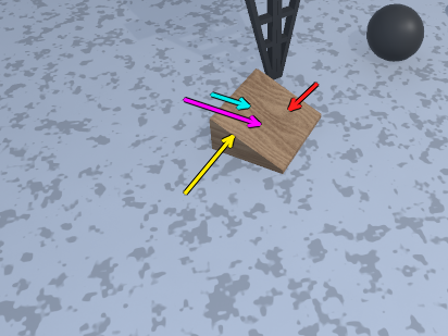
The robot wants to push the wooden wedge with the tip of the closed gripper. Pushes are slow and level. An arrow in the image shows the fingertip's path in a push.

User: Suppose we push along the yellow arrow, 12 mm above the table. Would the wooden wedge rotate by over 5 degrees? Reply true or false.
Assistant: false
